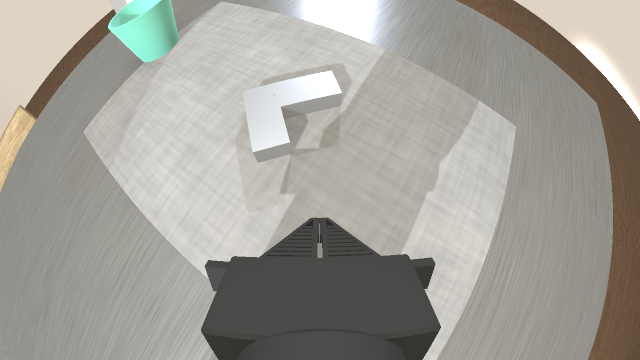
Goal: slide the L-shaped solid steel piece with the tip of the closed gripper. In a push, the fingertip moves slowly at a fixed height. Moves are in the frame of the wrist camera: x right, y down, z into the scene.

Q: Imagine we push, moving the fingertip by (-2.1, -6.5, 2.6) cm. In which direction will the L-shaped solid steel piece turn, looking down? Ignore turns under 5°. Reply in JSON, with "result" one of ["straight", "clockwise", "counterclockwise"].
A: {"result": "straight"}

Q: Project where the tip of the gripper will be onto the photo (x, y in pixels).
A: (291, 129)

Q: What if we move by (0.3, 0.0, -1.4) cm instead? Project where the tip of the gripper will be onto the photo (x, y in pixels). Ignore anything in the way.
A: (324, 226)
